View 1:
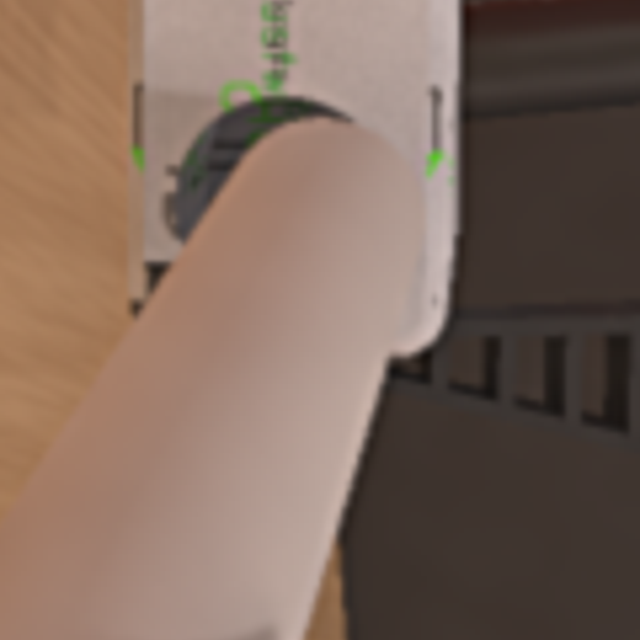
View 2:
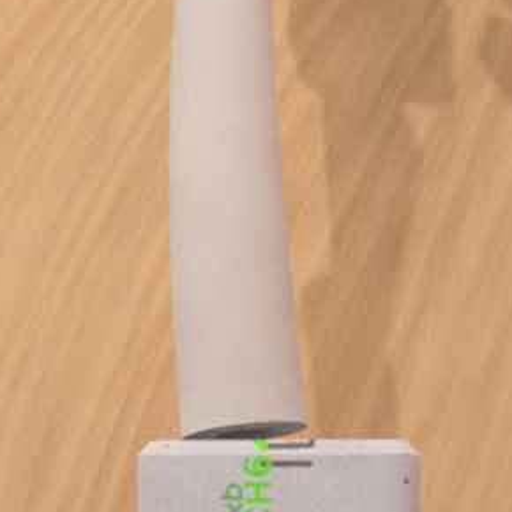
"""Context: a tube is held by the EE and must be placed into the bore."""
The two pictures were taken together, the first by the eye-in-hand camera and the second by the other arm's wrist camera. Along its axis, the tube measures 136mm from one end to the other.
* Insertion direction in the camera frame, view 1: [0.04, -0.20, 0.98]
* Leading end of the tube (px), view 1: [326, 215]
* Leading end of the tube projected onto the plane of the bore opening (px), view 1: [327, 213]
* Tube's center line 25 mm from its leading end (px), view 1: [293, 284]
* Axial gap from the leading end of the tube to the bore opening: 1.8 mm
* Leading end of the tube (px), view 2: [245, 433]
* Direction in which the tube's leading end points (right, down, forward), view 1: [0.09, -0.33, 0.94]
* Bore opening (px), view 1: [283, 205]
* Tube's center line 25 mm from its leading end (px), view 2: [233, 302]
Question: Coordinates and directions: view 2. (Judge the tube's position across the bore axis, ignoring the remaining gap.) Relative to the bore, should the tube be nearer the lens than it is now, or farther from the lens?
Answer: Farther
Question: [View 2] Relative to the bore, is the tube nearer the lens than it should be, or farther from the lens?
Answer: Nearer
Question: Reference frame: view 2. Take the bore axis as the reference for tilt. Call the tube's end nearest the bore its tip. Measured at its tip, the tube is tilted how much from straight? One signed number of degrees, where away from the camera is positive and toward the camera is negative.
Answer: -5°
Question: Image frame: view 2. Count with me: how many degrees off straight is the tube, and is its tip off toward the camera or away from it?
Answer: 5 degrees, toward the camera.
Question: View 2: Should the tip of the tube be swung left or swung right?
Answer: It should be swung left.
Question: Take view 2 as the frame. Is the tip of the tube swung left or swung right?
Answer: It's swung right.
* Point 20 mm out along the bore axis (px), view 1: [263, 233]
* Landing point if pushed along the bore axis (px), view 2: [245, 443]
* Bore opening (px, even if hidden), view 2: [256, 445]
